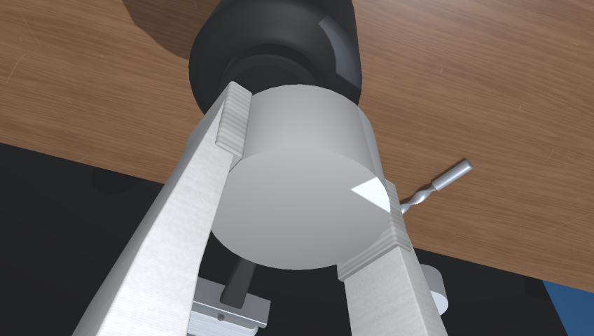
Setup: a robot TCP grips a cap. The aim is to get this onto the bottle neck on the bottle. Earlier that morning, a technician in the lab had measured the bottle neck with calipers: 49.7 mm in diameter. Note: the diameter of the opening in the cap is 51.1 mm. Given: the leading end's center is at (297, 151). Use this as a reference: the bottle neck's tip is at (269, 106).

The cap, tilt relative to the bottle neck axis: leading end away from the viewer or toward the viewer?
toward
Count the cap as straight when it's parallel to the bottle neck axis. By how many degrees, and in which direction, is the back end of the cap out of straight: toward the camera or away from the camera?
2°, away from the camera
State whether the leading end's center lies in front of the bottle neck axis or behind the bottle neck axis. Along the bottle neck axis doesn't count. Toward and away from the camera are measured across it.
in front
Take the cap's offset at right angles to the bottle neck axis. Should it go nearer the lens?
No
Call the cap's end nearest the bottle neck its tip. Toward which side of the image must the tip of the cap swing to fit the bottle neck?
Right
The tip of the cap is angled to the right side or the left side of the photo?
It is angled to the left side.
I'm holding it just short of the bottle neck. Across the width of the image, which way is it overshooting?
To the right.
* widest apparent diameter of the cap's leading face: 155 px
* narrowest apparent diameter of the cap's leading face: 119 px
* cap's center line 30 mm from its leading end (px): (297, 215)
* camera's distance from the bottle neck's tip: 18.6 cm
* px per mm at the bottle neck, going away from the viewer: 1.9
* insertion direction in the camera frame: [0.07, -0.64, 0.77]
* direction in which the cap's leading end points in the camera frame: [0.00, -0.68, 0.73]
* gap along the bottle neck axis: 45.0 mm
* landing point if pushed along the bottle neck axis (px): (304, 90)
